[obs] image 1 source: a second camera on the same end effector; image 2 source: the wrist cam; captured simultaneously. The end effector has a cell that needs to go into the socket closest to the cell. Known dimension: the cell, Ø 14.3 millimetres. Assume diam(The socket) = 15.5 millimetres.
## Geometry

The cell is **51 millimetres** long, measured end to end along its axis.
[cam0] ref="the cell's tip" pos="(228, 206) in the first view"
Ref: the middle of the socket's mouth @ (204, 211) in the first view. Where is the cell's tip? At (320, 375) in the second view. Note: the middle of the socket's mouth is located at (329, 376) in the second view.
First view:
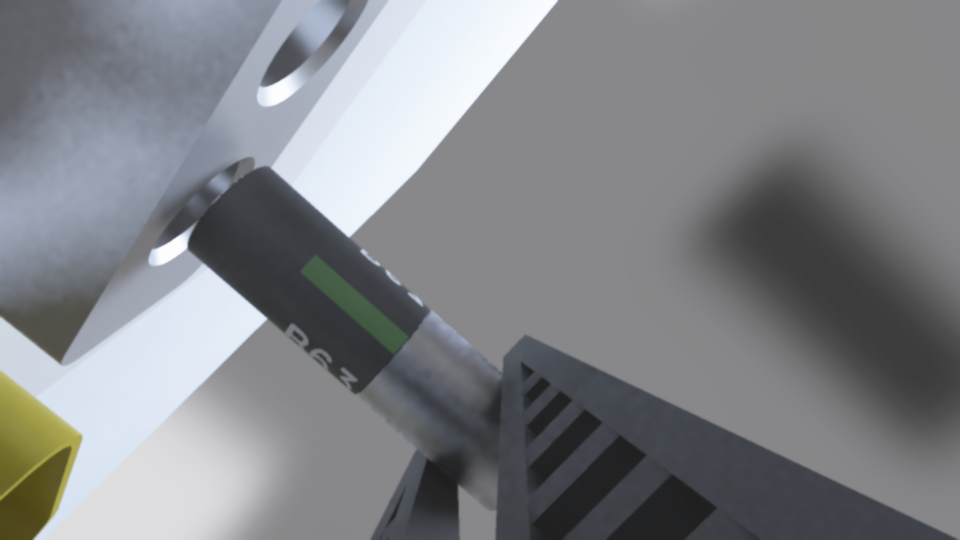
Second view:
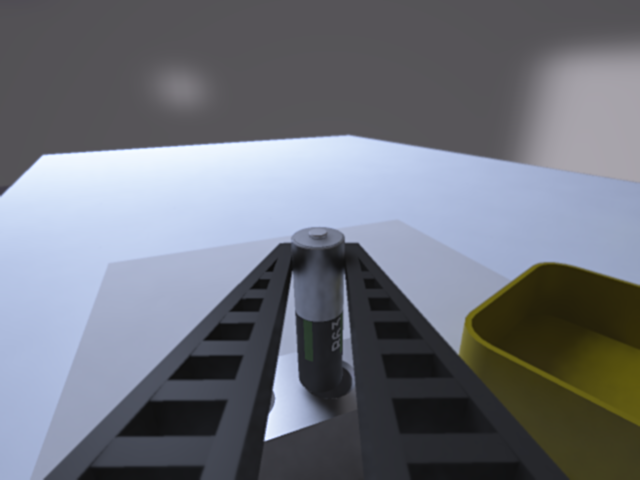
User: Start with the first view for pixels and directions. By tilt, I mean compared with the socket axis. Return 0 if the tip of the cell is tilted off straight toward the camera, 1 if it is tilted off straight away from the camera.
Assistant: 1

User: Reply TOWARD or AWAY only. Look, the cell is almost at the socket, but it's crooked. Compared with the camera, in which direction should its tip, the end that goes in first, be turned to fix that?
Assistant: TOWARD

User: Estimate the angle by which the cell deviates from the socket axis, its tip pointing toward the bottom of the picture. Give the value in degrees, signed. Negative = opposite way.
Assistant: -1

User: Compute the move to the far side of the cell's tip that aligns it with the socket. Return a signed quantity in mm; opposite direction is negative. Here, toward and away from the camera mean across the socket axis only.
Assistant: +2.4

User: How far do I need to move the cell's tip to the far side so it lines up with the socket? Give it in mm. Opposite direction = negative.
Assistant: +2.4
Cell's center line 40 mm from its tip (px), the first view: (466, 416)
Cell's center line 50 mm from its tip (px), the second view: (318, 236)
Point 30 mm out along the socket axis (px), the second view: (329, 300)
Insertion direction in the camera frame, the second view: [0.00, 0.92, 0.39]
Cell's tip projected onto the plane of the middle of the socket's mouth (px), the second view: (320, 380)
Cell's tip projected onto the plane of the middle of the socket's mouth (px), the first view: (214, 194)
